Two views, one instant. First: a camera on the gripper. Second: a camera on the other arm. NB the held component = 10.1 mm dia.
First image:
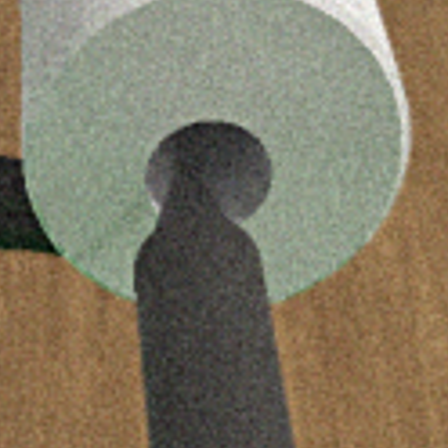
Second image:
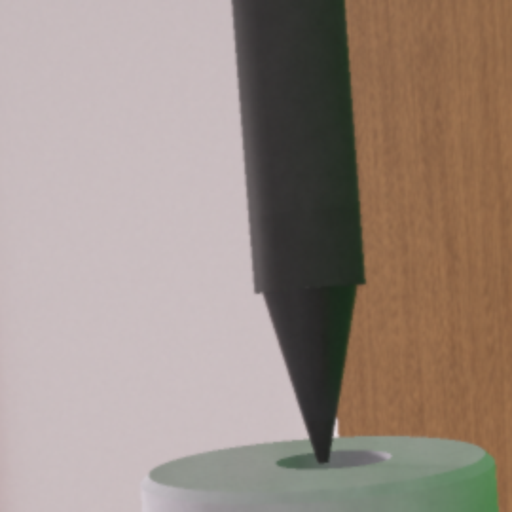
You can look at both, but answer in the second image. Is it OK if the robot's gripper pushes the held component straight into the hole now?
Not yet. Shift the held component 0.9 mm right and 2.5 mm to the far side. Then slide it straight in.
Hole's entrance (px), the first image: (208, 177)
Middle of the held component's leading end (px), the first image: (183, 164)
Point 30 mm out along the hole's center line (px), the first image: (242, 395)
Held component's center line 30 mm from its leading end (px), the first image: (212, 381)
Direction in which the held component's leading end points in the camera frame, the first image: [-0.05, -0.67, 0.74]
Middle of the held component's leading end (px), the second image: (323, 462)
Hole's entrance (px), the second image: (333, 459)
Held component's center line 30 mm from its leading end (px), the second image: (297, 130)
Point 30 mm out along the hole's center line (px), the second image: (309, 136)
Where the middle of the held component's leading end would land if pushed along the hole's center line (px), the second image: (323, 464)
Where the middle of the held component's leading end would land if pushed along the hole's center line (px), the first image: (182, 163)
